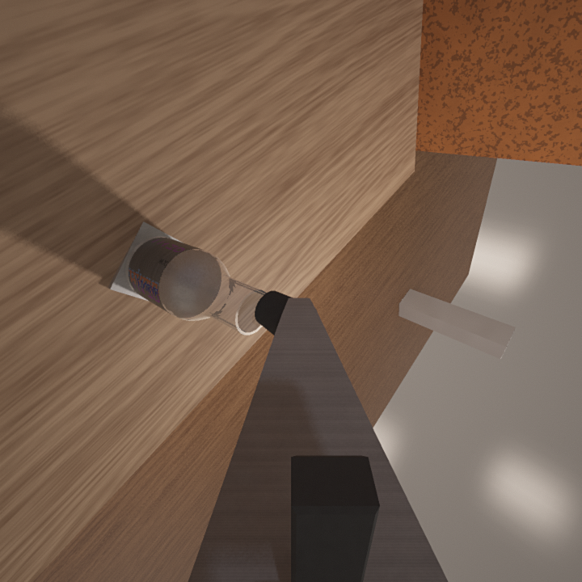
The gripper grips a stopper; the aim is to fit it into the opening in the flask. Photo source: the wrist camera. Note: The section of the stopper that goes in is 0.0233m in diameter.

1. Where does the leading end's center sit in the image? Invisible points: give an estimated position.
(268, 307)

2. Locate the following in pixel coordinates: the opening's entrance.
(253, 312)

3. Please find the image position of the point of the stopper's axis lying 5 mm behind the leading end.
(274, 310)

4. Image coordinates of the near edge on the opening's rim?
(240, 306)

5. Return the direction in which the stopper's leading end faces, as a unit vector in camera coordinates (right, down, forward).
[-0.73, -0.37, 0.57]

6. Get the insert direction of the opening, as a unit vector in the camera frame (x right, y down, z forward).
[-0.77, -0.29, 0.57]

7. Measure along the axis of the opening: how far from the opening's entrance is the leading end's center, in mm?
2.7 mm

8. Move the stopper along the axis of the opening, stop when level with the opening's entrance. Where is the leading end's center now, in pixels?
(264, 305)

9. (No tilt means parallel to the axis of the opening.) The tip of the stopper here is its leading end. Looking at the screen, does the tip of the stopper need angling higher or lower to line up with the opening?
Lower

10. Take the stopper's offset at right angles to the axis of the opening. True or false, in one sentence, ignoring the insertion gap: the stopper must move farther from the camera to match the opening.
False, it must not move farther from the camera.

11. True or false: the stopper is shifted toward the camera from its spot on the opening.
False
